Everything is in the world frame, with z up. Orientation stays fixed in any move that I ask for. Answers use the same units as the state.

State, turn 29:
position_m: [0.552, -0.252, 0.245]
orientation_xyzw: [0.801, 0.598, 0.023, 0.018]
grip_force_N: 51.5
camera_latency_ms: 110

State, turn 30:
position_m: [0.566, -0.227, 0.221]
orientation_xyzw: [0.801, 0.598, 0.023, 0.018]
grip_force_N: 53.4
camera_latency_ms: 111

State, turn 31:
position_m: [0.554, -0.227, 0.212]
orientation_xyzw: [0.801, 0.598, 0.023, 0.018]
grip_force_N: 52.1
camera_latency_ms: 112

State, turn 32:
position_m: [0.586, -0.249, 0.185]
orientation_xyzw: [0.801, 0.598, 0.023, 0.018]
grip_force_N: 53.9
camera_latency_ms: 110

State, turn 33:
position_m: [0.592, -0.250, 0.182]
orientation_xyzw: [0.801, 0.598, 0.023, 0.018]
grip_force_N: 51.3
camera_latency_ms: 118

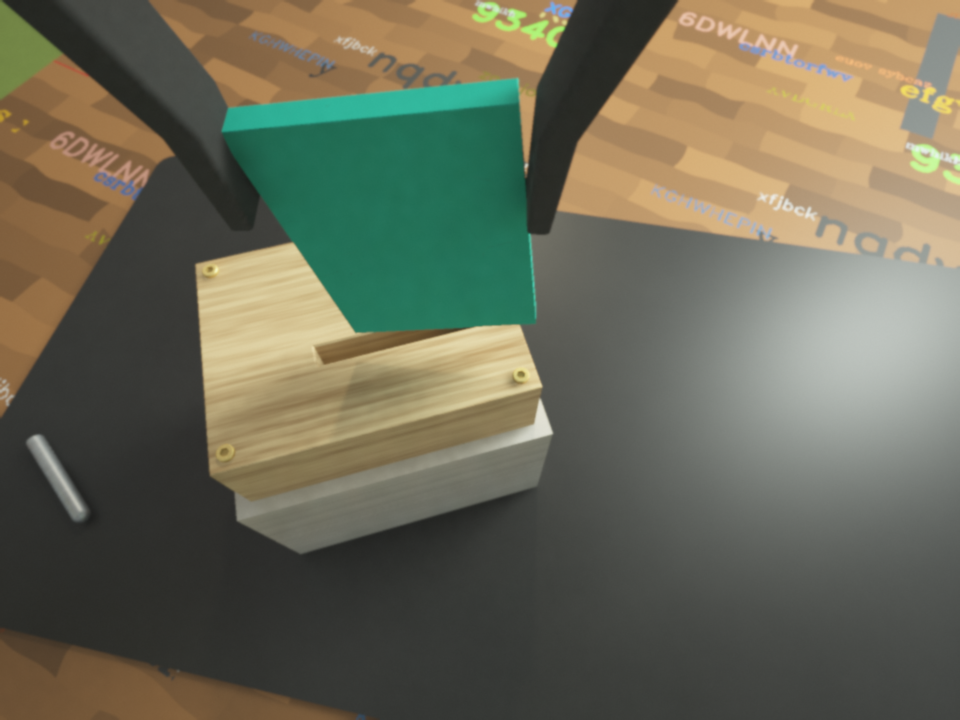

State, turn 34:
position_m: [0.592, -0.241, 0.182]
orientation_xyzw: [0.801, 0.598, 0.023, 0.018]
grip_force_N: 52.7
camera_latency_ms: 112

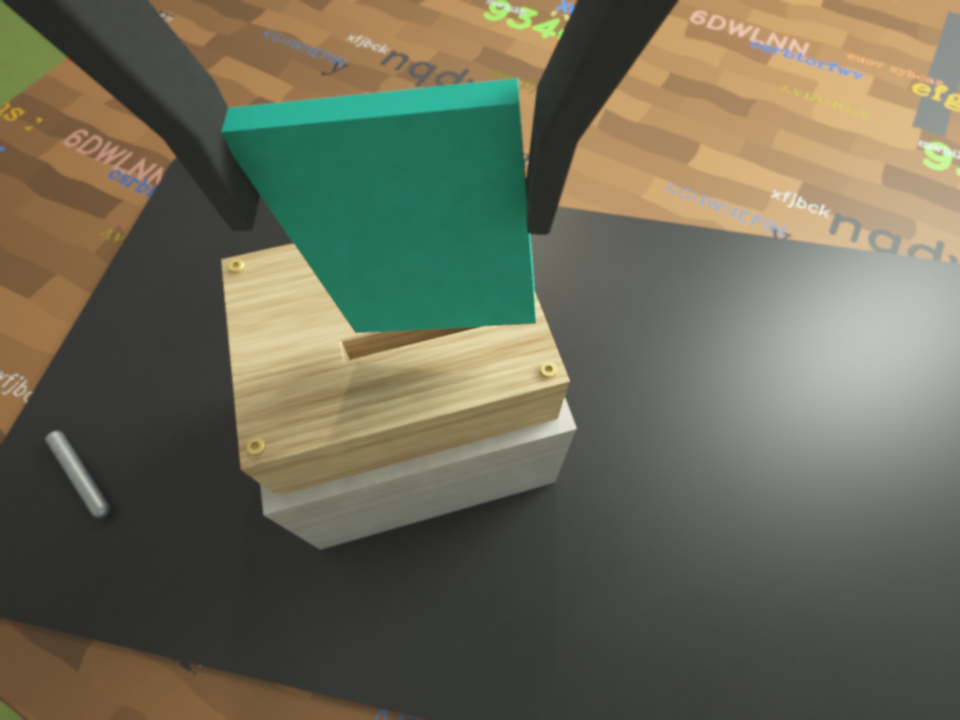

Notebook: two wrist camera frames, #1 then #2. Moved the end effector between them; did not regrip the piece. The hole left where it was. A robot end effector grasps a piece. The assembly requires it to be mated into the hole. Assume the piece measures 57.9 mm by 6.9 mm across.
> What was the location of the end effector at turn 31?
[0.554, -0.227, 0.212]
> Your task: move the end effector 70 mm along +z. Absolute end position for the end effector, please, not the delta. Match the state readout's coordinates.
[0.592, -0.241, 0.252]
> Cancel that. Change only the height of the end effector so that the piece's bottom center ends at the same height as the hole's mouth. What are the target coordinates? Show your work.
Now at [0.592, -0.241, 0.182]
Move by [0.000, 0.000, -0.014]
x: 0.592 + 0.000 = 0.592
y: -0.241 + 0.000 = -0.241
z: 0.182 - 0.014 = 0.168
Answer: [0.592, -0.241, 0.168]
